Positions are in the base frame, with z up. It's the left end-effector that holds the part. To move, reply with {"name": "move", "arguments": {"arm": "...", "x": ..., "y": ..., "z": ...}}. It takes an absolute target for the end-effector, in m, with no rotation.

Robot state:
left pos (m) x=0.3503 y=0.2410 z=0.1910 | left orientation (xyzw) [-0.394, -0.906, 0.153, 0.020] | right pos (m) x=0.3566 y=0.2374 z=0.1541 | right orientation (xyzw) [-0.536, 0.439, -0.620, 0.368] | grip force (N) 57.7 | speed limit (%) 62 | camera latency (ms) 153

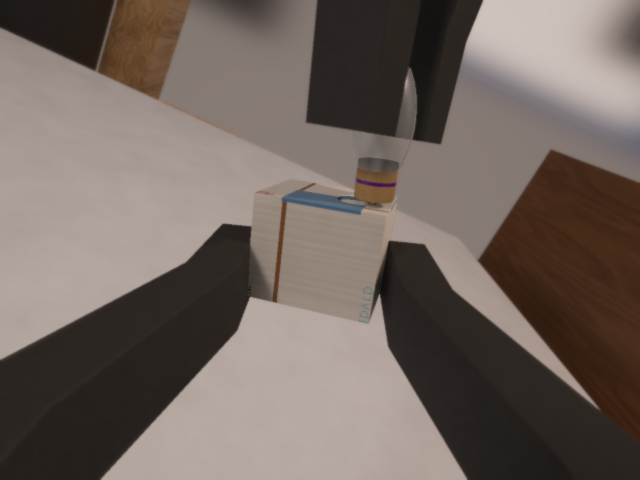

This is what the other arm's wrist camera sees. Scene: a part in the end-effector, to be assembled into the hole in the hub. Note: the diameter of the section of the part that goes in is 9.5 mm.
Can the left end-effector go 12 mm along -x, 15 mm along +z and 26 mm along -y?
{"name": "move", "arguments": {"arm": "left", "x": 0.3383, "y": 0.2150, "z": 0.2060}}
